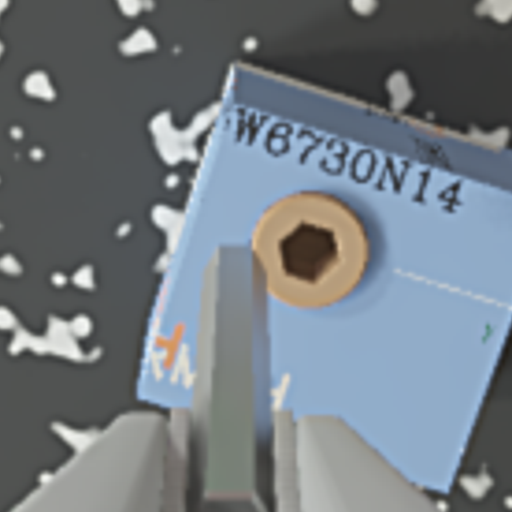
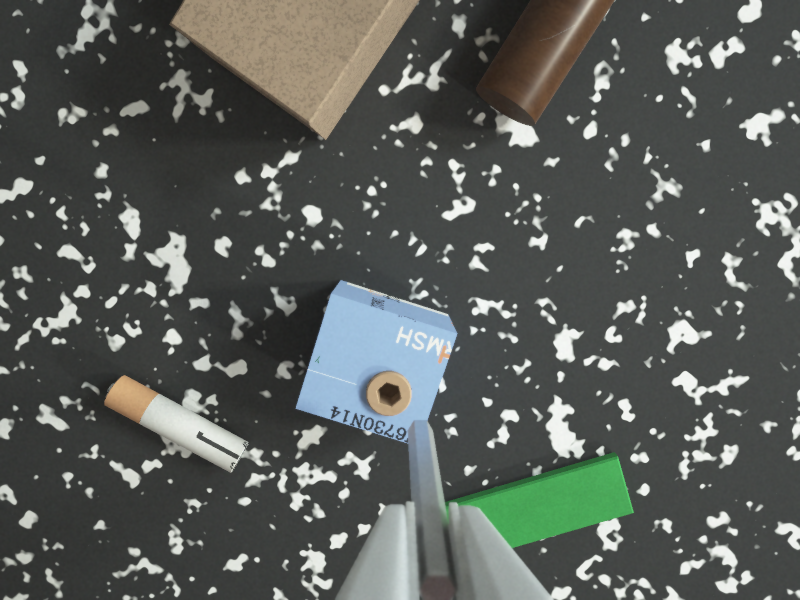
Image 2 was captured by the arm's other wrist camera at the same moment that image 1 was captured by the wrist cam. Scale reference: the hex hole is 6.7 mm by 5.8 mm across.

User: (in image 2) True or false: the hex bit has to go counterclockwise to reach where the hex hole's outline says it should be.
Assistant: False.
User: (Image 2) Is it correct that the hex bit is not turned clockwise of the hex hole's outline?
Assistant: Yes
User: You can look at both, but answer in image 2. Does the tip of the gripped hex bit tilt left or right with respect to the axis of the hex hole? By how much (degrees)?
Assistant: 0°
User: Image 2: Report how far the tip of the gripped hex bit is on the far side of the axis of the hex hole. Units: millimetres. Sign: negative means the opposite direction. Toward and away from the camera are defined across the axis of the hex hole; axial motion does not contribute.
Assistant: +3.2
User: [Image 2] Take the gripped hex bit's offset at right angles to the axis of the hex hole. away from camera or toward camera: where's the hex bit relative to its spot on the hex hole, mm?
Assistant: away from camera, 3.2 mm
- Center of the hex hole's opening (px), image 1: (310, 252)
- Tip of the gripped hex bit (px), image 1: (235, 270)
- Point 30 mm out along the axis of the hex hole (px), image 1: (322, 344)
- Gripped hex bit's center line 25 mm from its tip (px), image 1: (233, 356)
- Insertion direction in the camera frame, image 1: [-0.01, -0.23, 0.97]
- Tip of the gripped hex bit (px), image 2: (420, 429)
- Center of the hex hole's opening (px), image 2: (388, 394)
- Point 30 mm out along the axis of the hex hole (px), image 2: (387, 439)
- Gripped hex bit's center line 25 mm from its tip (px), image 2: (425, 478)
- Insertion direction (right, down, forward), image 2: [0.01, -0.15, 0.99]
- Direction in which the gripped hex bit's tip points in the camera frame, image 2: [0.01, -0.15, 0.99]
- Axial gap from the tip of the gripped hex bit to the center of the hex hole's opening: 17.2 mm
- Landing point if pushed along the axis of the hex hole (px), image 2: (417, 405)
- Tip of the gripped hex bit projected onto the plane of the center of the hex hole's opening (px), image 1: (235, 224)
